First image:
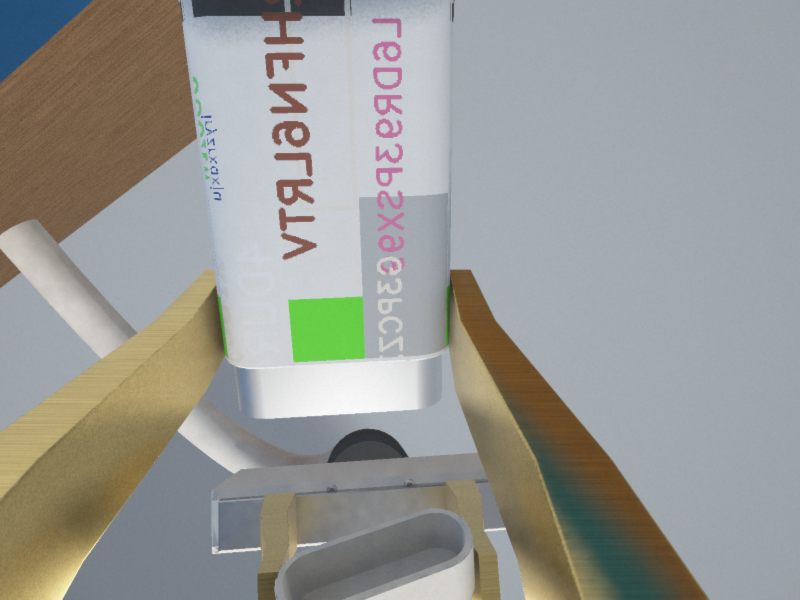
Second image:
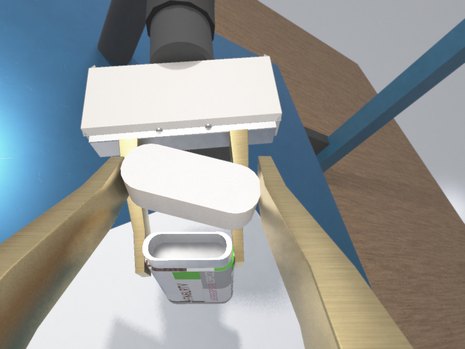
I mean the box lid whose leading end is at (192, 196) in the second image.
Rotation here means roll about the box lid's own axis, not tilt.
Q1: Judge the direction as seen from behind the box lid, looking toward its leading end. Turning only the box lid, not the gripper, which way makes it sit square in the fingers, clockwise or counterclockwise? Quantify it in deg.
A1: 14° counterclockwise
